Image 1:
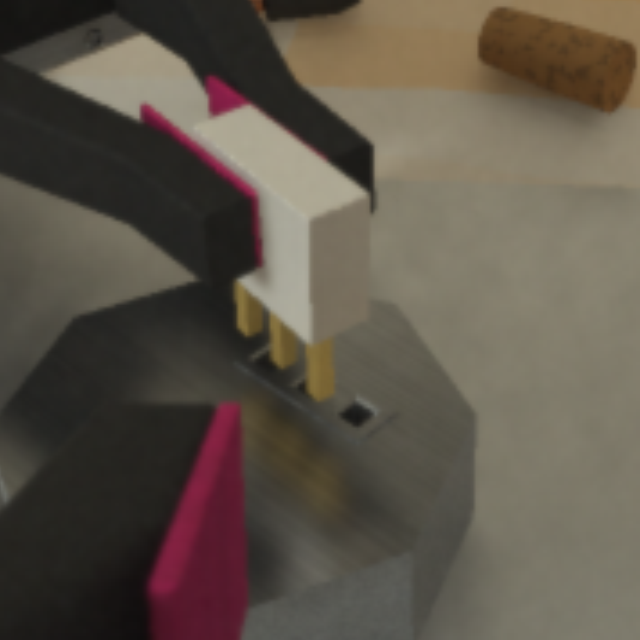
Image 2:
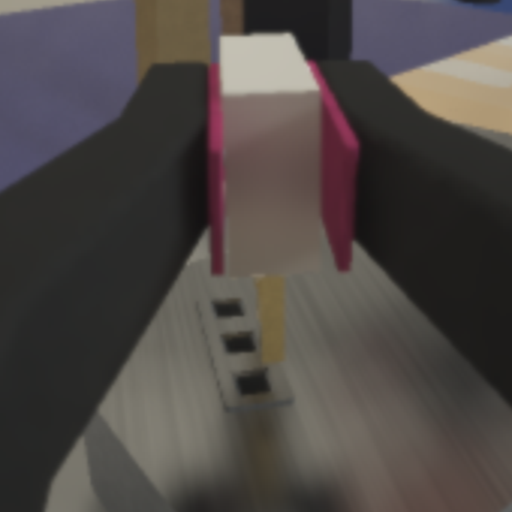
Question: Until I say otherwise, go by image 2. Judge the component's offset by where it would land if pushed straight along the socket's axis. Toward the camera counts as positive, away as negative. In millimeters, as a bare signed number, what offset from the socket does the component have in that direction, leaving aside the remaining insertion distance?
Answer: 2.0
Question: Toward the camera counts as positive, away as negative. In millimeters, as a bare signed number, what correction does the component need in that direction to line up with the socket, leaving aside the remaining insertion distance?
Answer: -2.0
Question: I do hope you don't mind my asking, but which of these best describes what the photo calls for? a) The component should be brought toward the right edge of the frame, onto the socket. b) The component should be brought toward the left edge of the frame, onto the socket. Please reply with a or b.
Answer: b
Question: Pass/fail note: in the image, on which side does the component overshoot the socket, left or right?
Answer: Right
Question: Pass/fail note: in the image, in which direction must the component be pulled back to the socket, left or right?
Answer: Left
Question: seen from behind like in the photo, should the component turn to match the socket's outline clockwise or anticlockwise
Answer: anticlockwise
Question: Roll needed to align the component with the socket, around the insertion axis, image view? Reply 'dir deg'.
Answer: ccw 9
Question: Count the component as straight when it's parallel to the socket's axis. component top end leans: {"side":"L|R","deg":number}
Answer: {"side":"L","deg":2}
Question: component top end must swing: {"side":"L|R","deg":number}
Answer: {"side":"R","deg":2}
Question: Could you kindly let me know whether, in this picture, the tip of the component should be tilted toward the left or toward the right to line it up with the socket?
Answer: The tip should be tilted toward the left.
